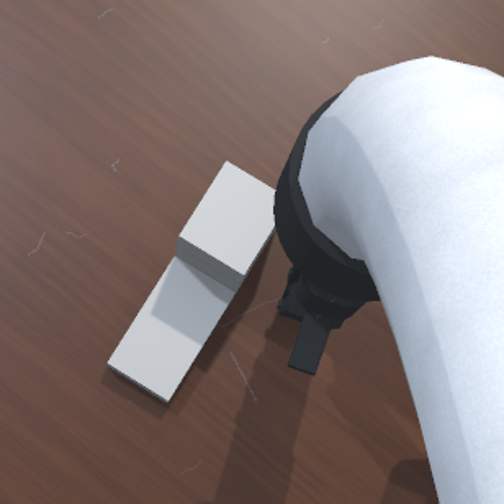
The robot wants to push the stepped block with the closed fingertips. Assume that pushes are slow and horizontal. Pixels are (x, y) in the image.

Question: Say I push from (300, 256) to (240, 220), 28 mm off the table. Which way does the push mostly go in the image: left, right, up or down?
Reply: left

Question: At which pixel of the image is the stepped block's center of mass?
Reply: (215, 255)

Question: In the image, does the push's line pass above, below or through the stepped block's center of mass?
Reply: Above it

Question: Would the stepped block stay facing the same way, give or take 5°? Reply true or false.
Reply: false
